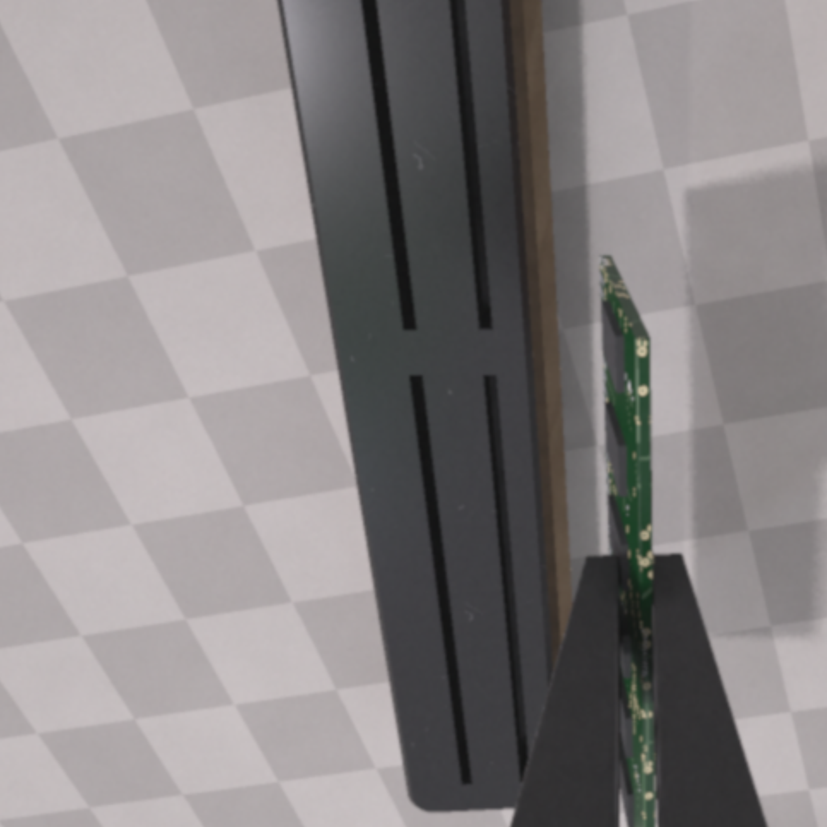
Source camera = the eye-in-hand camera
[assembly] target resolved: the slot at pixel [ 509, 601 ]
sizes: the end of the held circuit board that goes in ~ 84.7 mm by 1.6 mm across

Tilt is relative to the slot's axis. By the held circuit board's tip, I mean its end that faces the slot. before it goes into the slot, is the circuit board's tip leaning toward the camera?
no
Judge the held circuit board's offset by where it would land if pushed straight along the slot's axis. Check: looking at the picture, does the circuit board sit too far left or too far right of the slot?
Too far right
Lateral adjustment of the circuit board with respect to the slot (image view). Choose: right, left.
Left
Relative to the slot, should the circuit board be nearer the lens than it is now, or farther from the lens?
Farther
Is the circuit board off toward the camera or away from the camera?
toward the camera
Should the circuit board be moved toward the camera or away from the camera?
away from the camera
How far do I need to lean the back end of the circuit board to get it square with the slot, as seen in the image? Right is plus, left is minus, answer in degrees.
-7.4°
